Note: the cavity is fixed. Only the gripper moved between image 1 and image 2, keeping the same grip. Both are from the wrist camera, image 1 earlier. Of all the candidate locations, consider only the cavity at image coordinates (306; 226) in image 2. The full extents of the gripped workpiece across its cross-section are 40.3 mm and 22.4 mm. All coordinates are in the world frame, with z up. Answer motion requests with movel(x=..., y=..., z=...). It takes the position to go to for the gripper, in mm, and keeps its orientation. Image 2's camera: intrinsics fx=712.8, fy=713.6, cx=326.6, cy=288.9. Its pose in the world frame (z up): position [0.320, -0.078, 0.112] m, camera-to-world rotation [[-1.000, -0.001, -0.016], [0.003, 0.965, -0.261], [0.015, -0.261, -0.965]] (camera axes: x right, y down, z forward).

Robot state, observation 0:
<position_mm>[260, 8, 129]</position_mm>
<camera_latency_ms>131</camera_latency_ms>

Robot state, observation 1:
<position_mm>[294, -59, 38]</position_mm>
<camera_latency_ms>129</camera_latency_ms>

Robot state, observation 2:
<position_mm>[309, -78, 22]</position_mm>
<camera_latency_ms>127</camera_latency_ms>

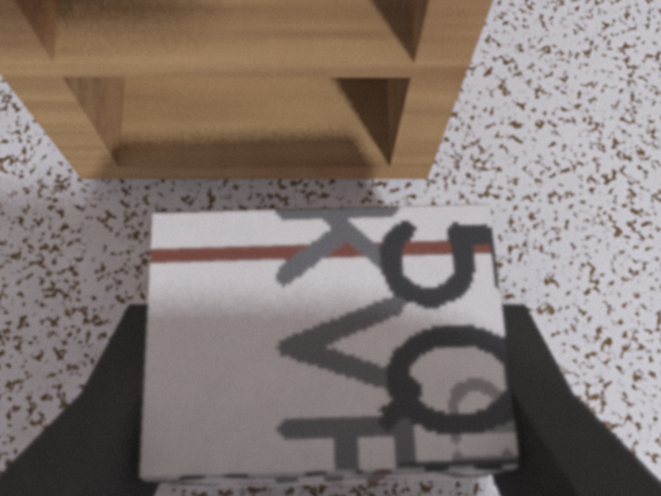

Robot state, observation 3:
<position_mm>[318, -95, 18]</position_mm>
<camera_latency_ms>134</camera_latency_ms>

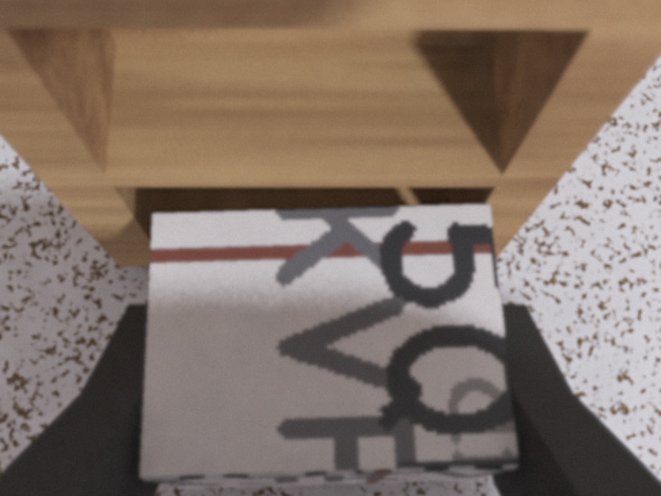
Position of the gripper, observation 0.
[260, 8, 129]
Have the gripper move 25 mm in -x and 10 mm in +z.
movel(x=293, y=-95, z=28)
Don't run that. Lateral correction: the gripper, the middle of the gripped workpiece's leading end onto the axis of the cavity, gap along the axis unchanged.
movel(x=320, y=-95, z=17)
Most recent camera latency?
134 ms
